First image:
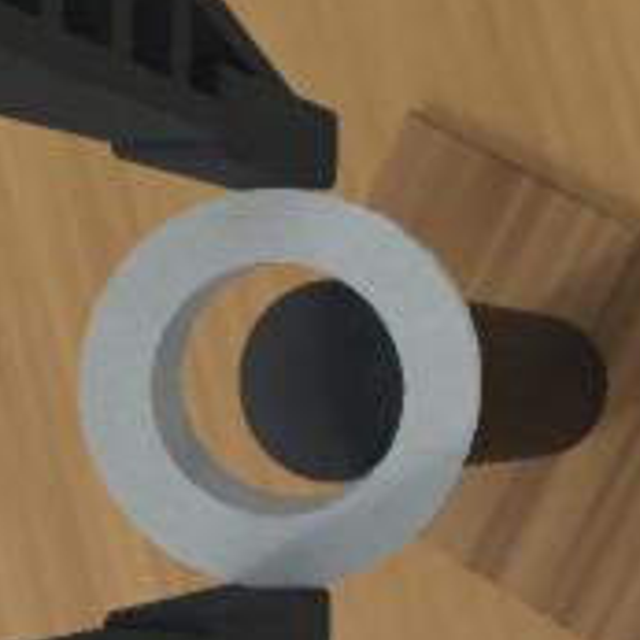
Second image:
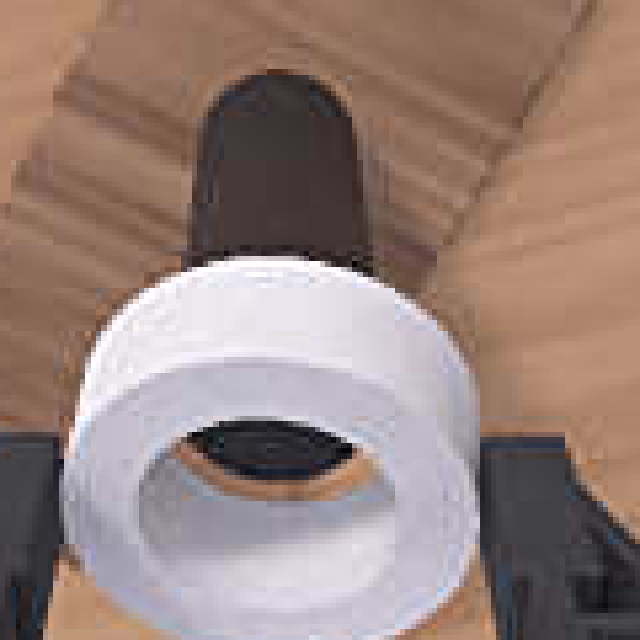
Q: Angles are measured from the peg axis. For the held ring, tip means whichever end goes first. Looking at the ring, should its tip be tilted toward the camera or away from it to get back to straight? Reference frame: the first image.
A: toward
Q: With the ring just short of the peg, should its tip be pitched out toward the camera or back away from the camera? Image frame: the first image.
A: Out toward the camera
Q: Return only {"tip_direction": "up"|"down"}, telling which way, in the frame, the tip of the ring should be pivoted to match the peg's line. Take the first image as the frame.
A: {"tip_direction": "down"}
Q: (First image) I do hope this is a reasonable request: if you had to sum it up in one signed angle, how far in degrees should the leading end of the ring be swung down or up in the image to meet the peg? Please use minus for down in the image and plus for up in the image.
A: -4.3°
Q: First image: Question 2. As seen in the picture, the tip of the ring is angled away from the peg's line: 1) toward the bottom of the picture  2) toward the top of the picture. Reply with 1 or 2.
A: 2
